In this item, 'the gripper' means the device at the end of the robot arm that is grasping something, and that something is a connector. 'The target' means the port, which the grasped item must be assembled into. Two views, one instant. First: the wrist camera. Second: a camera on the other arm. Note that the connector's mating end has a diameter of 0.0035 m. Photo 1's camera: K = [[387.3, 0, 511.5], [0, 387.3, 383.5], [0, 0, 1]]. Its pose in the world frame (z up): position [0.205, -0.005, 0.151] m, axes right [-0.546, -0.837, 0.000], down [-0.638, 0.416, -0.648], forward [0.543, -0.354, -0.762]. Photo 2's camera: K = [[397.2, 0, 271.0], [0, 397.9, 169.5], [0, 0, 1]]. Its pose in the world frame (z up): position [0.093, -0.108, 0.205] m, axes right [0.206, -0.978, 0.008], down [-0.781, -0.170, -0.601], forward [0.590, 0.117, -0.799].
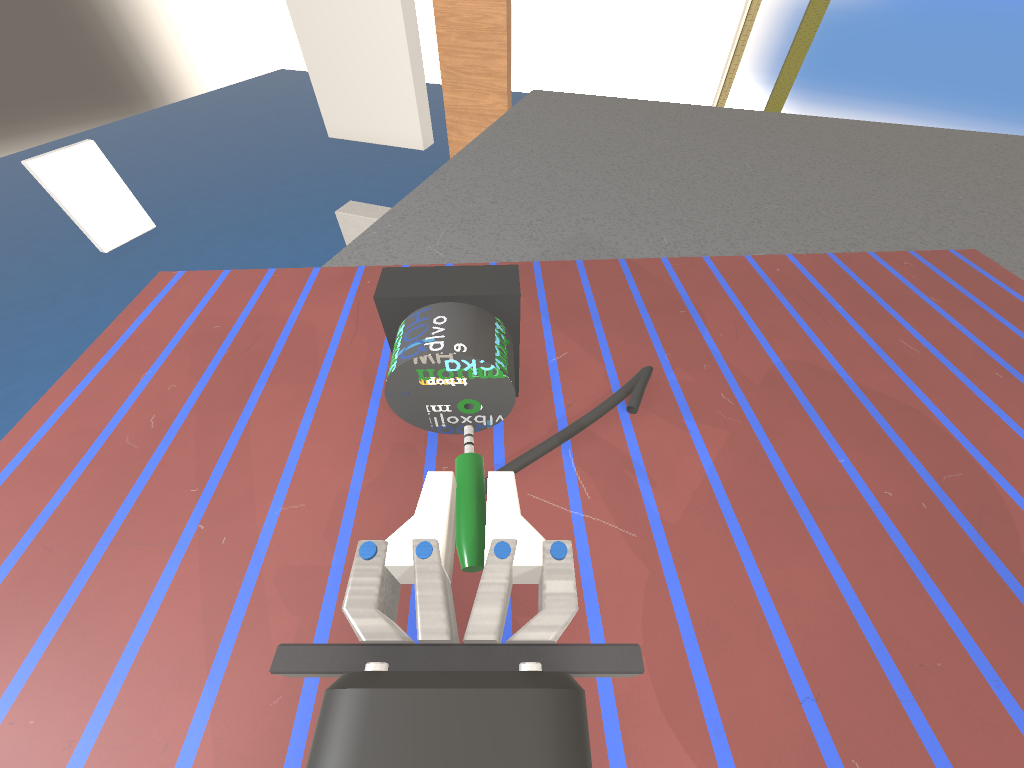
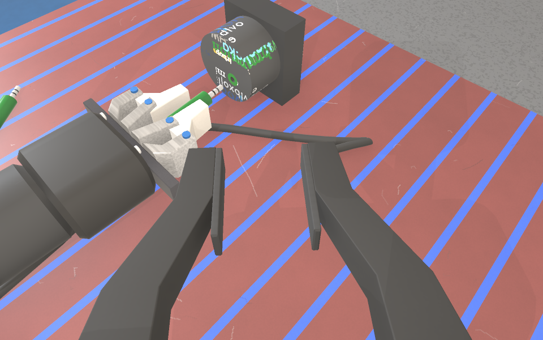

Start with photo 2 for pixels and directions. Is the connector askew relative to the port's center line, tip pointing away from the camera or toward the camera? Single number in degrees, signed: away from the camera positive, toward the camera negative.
2

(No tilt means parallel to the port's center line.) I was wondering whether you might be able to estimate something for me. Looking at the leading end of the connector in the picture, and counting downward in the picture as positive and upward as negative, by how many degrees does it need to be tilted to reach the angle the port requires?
+3°

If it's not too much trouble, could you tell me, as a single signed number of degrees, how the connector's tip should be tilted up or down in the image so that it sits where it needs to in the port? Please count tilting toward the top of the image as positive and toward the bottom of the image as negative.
-3°
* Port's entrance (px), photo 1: [469, 406]
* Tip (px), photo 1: [468, 426]
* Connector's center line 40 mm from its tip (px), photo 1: [471, 534]
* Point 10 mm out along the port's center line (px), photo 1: [468, 427]
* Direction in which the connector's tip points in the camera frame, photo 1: [-0.10, -0.76, 0.65]
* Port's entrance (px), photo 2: [232, 79]
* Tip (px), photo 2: [221, 86]
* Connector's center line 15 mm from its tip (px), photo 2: [205, 98]
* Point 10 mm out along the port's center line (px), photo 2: [221, 86]
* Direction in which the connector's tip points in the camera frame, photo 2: [0.63, -0.61, 0.47]
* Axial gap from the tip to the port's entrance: 10 mm
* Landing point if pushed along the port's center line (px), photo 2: [232, 79]
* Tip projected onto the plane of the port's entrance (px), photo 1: [469, 406]

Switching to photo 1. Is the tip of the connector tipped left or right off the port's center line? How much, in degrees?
Left, 4°

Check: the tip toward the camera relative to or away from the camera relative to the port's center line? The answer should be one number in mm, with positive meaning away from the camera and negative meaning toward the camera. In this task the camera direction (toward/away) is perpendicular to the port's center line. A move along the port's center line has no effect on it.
0
